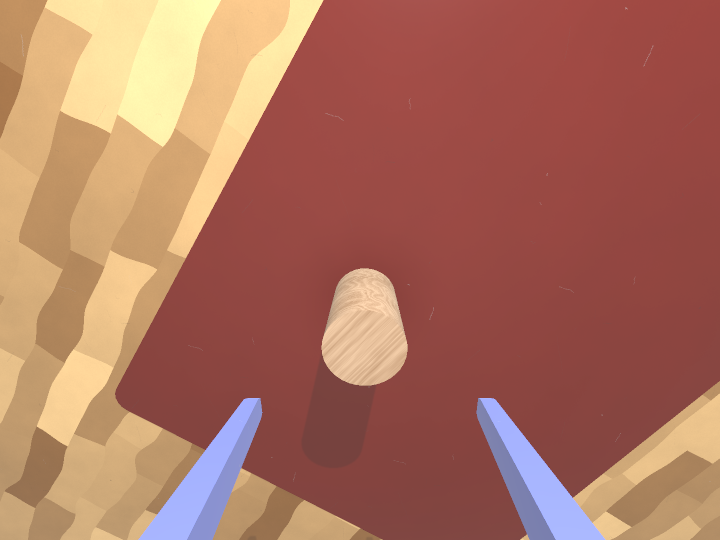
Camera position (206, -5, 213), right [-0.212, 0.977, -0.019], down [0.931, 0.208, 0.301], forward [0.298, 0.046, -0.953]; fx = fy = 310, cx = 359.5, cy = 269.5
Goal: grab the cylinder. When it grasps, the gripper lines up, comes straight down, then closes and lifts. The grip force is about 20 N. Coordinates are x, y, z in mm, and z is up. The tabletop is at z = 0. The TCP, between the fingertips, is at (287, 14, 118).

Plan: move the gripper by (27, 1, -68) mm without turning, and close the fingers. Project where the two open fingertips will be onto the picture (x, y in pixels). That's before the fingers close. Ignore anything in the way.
(293, 361) and (425, 361)

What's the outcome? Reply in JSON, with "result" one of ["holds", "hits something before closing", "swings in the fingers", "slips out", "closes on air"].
{"result": "slips out"}
